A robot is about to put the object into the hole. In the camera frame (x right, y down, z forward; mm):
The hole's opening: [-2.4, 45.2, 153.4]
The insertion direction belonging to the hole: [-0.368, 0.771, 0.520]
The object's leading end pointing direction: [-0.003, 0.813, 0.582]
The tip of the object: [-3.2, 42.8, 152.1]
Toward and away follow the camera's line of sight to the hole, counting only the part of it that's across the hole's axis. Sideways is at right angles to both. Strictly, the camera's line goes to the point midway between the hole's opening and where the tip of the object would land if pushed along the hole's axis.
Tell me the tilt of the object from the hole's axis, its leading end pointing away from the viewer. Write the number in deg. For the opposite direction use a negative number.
10
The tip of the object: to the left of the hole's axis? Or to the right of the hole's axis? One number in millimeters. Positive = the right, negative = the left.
-1.8
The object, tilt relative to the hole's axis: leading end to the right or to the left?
right
